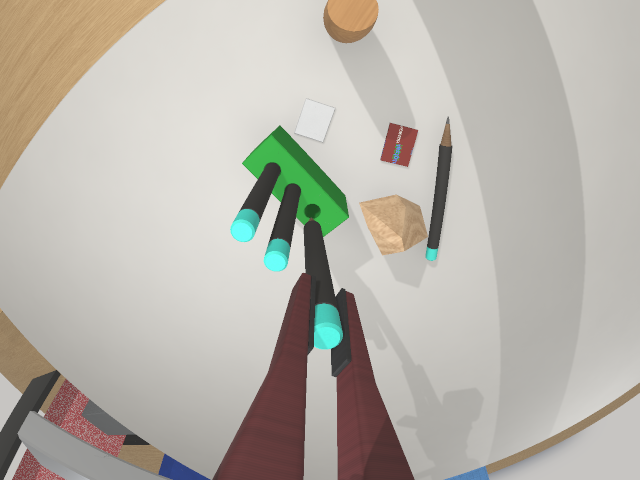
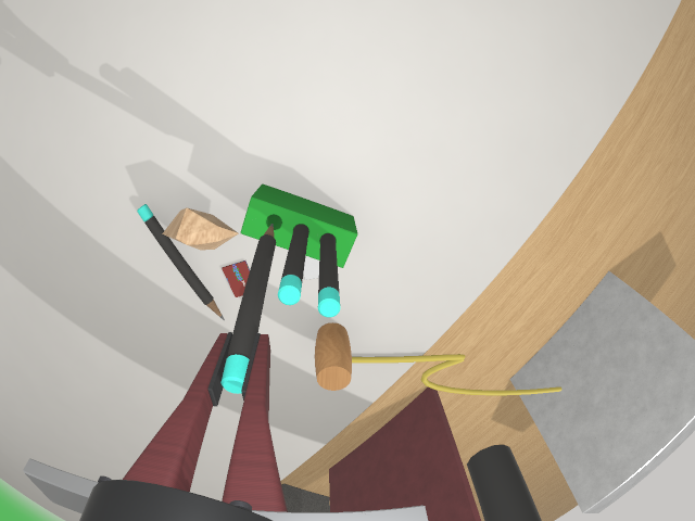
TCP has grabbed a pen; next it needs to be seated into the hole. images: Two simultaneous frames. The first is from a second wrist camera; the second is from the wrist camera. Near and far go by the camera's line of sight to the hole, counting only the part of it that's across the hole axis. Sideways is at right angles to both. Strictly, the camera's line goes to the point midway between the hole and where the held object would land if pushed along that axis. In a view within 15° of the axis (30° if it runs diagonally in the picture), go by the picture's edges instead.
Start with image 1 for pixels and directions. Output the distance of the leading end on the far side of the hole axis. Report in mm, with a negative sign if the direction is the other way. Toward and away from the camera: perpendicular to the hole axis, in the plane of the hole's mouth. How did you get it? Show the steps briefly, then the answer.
Image 1: leading end at (311, 218), hole at (312, 211)
Image 2: leading end at (272, 224), hole at (274, 222)
Let g be the gap along the axis, d the offset away from image 1's camera, and s the offset to the right in image 1
s ≈ -0.6 mm
In image 1 it looks 4.5 mm out along the axis: 0.41 g + 0.91 d = 4.5
In image 2 it looks 1.5 mm out along the axis: 0.34 g - 0.61 d + 0.71 s = 1.5
Solving: g = 8.0 mm, d = 1.3 mm
So: 1.3

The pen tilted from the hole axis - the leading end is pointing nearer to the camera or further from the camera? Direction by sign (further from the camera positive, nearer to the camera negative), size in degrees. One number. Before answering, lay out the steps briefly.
If it were straight, the pen would be seen about 25° from end-on
It's seen about 17° from end-on
Its back end leans 25 - 17 = 8° nearer to the camera, so its leading end points further from the camera
So: 8

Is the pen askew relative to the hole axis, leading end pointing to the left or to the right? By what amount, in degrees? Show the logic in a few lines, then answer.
Leading end at (311, 218)
50 mm back along its center line: (314, 244)
If it were straight, that would be at (307, 256)
The difference has a component of 5.3 px to the right
At about 1.83 px/mm, that's 5.3 / 1.83 = 2.9 mm
Its back end leans asin(2.9 / 50) = 3° that way, so its leading end points to the left
So: 3° left
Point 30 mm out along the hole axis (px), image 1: (310, 230)
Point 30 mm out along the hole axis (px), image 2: (267, 237)
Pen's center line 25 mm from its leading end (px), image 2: (267, 243)
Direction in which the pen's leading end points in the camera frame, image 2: [-0.06, -0.56, 0.83]
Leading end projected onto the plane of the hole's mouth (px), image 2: (273, 220)
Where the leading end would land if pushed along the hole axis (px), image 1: (311, 213)
